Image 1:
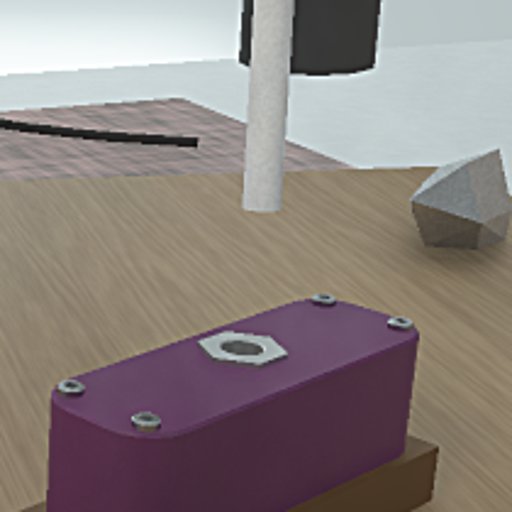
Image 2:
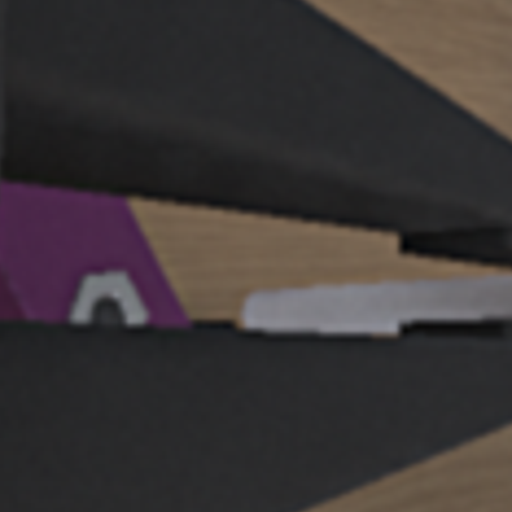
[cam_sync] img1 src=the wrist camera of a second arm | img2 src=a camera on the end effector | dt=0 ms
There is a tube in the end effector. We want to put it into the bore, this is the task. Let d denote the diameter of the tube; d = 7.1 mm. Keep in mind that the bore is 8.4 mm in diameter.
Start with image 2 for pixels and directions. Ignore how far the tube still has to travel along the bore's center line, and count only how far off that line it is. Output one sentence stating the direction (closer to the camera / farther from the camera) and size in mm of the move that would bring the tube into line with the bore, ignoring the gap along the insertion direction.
Move it 5 mm closer to the camera.
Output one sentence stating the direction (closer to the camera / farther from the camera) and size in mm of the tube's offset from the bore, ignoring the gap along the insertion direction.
The tube is 5 mm farther from the camera.
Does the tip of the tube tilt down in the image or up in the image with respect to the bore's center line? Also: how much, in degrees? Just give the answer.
Down, 0.2 degrees
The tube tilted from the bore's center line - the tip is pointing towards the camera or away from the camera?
Away
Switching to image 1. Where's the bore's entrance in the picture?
[242, 347]
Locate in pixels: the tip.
[261, 208]
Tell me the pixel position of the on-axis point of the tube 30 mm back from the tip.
[271, 47]
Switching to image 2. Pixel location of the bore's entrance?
[109, 320]
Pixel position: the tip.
[260, 314]
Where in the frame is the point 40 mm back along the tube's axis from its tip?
[460, 304]
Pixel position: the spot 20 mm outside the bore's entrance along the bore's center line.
[192, 316]
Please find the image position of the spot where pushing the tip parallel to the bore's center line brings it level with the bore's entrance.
[131, 320]
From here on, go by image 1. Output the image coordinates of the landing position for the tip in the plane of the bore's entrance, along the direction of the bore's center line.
[248, 356]
